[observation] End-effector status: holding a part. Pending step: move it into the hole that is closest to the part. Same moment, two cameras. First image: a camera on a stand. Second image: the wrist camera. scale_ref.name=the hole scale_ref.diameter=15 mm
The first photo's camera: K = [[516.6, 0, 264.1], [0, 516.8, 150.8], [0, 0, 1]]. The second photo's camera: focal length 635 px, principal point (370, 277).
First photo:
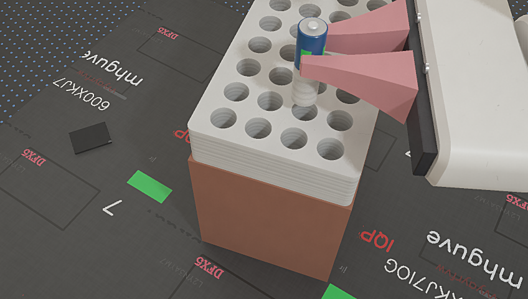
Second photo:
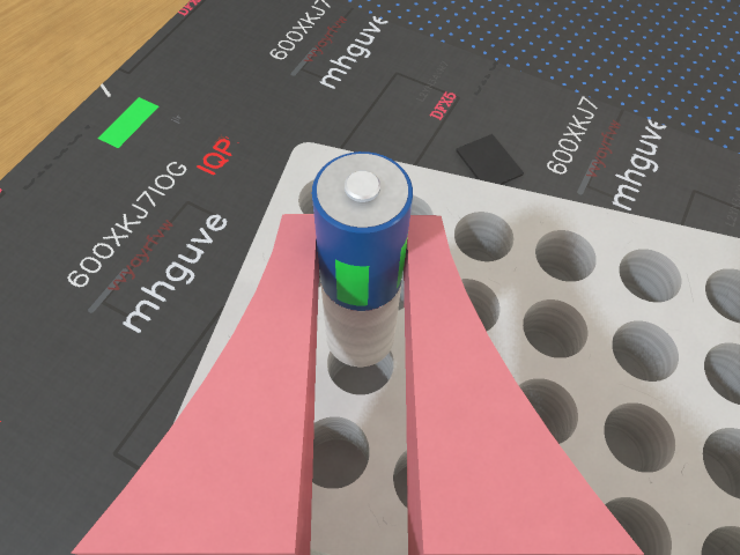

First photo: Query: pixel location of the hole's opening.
(304, 110)

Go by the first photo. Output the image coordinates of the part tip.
(303, 97)

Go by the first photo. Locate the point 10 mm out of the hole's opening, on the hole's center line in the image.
(306, 99)

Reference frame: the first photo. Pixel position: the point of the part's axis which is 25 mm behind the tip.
(308, 64)

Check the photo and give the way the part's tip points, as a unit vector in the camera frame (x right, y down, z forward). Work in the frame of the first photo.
[-0.02, 0.57, 0.82]

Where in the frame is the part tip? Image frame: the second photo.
(360, 335)

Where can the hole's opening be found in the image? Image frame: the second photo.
(360, 362)

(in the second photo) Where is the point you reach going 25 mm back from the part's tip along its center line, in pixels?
(361, 276)

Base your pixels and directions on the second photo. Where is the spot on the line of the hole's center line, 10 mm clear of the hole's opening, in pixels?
(360, 345)

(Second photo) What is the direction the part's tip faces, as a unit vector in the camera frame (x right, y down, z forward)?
[-0.02, 0.49, 0.87]

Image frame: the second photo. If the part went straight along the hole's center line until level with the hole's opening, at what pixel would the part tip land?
(360, 356)

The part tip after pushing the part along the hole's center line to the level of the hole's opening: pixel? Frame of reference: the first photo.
(302, 110)

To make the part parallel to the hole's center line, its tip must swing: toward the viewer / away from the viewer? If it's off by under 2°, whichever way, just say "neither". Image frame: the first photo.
neither

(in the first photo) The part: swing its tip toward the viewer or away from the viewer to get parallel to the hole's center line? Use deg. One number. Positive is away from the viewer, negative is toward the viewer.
0

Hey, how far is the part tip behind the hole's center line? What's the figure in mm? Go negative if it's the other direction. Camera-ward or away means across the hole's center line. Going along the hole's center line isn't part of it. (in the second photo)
+1.5

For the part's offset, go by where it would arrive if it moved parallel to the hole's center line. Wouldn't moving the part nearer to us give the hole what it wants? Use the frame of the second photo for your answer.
Yes

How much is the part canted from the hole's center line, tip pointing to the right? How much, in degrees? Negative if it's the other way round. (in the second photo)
0
